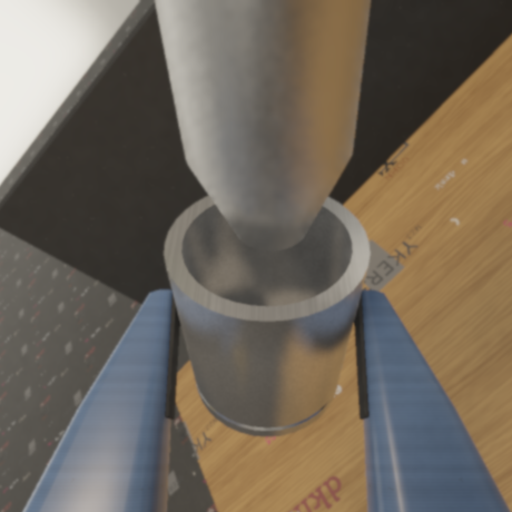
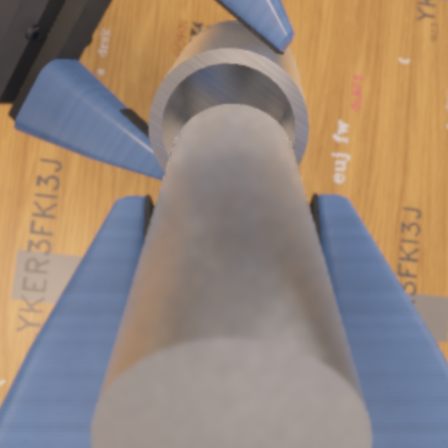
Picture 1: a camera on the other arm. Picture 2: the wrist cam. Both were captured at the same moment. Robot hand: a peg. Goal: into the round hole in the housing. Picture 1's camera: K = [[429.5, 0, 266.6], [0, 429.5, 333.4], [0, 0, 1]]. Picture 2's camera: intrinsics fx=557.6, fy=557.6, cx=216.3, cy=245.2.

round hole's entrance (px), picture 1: [267, 242]
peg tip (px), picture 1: [271, 228]
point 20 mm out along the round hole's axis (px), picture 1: [267, 144]
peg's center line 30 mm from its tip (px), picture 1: [265, 54]
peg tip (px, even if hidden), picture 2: [232, 142]
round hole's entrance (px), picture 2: [227, 132]
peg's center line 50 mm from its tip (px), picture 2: [231, 236]
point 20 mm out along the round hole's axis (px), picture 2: [222, 161]
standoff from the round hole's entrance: 1.9 mm
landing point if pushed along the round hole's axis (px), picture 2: [232, 139]
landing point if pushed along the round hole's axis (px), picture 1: [271, 235]

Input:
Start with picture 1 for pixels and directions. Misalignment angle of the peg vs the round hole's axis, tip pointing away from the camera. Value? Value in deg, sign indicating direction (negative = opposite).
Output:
-2

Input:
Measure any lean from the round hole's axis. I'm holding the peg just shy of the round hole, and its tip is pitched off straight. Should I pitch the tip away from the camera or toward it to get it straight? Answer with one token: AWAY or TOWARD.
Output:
AWAY

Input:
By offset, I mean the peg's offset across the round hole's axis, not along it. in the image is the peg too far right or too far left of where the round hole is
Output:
too far right

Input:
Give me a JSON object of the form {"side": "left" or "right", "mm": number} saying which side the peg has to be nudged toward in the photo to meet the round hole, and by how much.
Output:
{"side": "left", "mm": 0.9}

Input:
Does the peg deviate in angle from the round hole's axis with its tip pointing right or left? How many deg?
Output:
right, 2°

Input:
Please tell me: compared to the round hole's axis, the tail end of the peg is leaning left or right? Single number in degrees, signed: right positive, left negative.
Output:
-2

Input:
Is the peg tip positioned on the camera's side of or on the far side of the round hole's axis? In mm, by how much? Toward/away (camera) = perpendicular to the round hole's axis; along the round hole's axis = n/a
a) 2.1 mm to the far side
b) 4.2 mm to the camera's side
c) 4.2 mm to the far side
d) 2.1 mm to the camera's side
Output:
a

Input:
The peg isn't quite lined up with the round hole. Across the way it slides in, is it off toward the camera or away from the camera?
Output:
away
